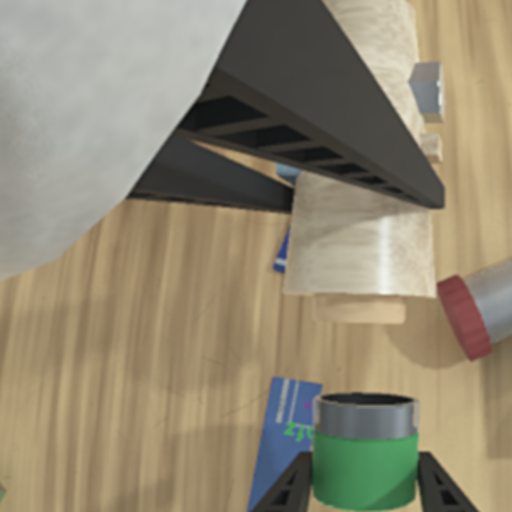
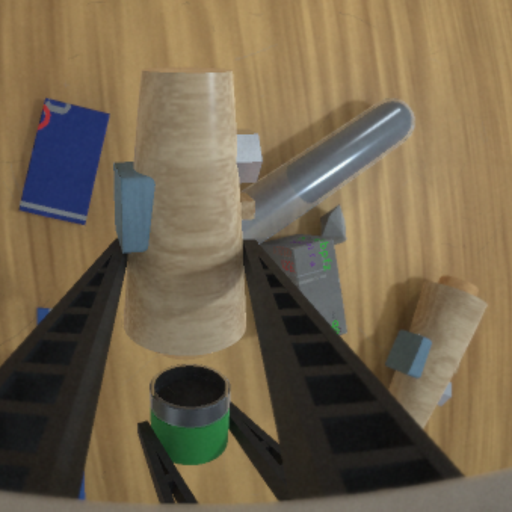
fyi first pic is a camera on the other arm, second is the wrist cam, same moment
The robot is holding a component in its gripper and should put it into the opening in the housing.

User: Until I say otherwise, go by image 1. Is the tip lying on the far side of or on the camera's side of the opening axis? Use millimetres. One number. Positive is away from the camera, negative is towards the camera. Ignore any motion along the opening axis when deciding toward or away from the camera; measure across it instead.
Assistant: -1.3
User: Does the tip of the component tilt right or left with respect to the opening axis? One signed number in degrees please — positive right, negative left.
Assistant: 0
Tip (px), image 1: (358, 321)
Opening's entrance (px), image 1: (367, 398)
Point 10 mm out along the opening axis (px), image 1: (368, 356)
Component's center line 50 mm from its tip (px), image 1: (364, 112)
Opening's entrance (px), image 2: (190, 385)
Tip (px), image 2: (184, 340)
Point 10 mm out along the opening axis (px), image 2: (190, 358)
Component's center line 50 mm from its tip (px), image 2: (185, 174)
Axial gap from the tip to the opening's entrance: 17.9 mm
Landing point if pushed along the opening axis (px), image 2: (184, 389)
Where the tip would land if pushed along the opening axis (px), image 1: (356, 399)
